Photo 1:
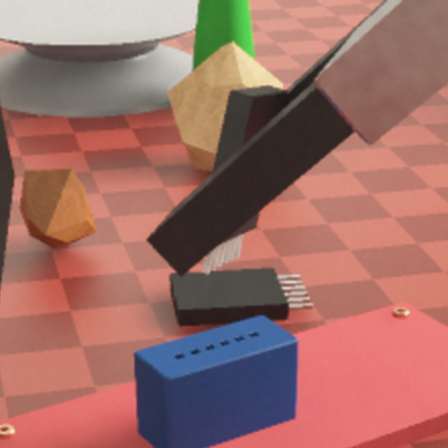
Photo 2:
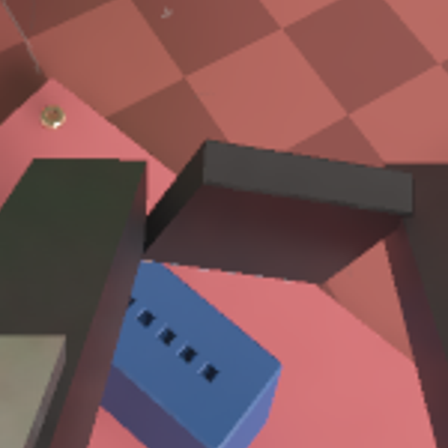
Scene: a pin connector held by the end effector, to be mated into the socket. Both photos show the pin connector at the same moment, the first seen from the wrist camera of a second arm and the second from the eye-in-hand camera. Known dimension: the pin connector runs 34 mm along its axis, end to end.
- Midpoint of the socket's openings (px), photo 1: x=217, y=344
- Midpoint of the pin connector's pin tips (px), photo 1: x=221, y=264
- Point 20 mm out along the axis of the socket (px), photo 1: x=216, y=250
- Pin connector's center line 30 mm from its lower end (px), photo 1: x=255, y=111
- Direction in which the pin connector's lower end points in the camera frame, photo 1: [-0.22, 0.88, 0.41]
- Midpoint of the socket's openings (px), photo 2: x=156, y=326
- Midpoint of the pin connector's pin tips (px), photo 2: x=217, y=267
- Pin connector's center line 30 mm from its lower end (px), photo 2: x=298, y=189
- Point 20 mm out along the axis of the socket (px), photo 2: x=162, y=255
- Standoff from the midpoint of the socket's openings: 14.1 mm
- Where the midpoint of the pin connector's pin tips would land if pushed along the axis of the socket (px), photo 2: x=209, y=316
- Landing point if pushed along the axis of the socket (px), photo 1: x=221, y=329

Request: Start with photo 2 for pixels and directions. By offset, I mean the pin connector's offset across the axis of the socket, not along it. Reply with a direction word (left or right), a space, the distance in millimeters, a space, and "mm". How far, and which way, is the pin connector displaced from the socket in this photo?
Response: right 6.6 mm

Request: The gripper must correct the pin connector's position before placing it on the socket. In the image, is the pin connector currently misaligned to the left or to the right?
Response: To the right

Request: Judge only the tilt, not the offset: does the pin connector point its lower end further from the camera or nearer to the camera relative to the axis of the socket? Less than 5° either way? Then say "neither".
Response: Further

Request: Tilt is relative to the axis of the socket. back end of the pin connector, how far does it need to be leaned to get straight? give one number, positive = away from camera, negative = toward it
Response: +8°

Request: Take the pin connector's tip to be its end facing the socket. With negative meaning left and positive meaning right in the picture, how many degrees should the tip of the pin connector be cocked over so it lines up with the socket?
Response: 13°

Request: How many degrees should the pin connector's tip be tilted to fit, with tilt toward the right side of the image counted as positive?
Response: 13°

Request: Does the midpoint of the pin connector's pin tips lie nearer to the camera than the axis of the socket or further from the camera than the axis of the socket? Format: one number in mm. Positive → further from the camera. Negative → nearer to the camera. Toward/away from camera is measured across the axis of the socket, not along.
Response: 2.1

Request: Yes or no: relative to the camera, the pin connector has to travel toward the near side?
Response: Yes

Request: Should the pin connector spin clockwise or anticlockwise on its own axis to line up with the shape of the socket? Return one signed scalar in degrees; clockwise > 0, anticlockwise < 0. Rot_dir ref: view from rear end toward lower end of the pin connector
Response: 37

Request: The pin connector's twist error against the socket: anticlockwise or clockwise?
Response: The twist error is anticlockwise.

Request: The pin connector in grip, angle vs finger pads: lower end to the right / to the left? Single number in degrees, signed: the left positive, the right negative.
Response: 18

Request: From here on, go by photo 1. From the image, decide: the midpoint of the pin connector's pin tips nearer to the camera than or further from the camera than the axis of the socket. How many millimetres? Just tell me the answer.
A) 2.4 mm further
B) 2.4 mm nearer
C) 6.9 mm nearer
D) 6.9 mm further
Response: D

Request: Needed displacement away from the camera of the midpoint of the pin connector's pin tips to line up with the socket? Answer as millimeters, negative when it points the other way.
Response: -6.9
